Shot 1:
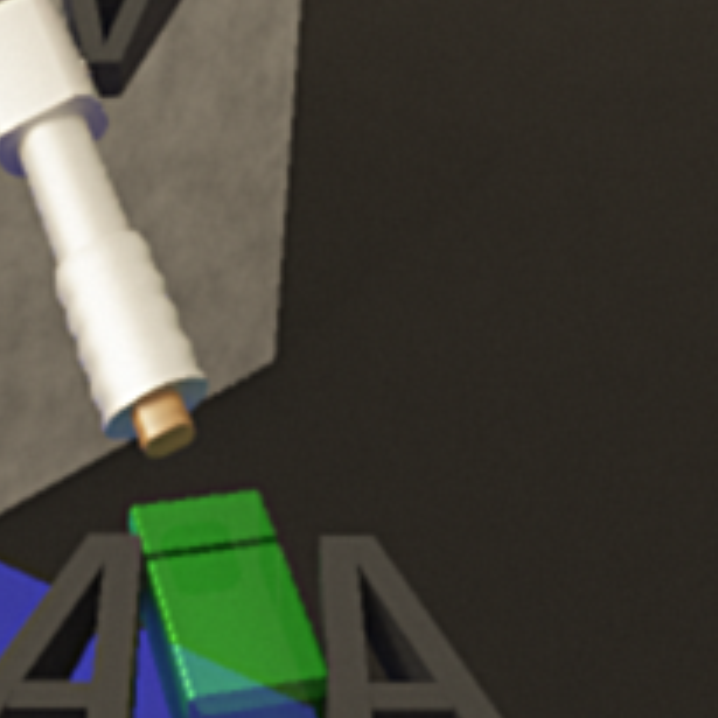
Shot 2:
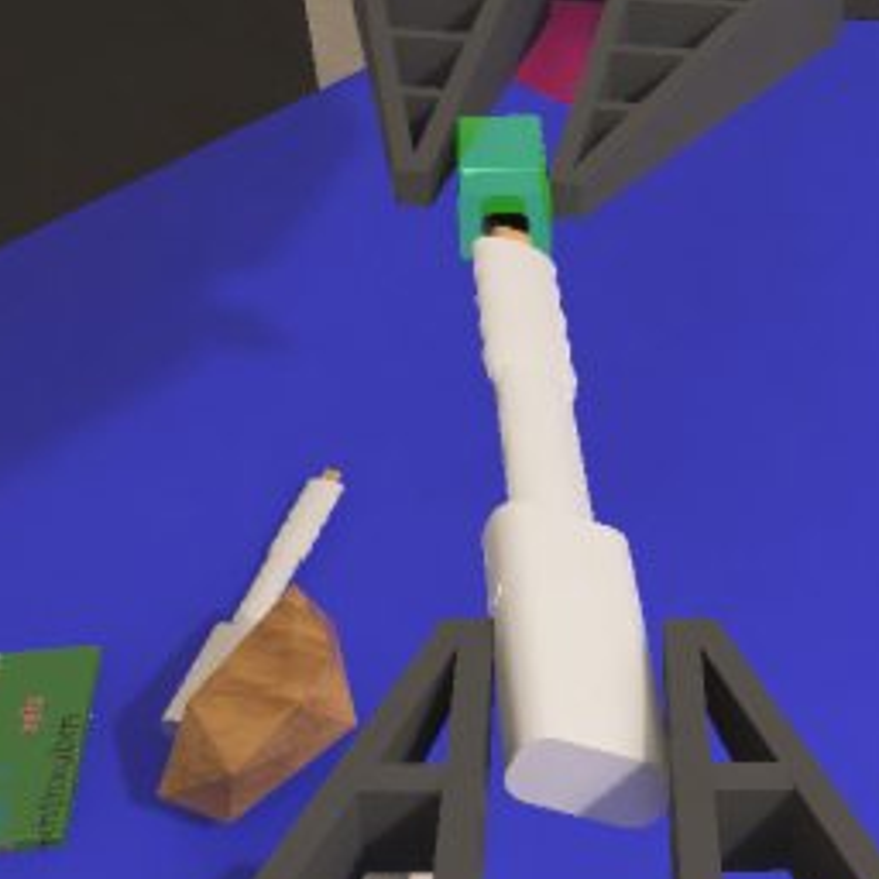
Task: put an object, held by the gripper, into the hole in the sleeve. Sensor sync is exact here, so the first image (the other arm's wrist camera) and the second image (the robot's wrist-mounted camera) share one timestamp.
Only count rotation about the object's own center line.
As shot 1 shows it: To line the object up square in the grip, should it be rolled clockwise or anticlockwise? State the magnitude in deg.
Clockwise, 24°
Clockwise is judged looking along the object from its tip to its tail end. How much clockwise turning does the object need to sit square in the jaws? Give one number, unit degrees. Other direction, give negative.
+24
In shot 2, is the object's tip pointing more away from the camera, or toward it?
Away
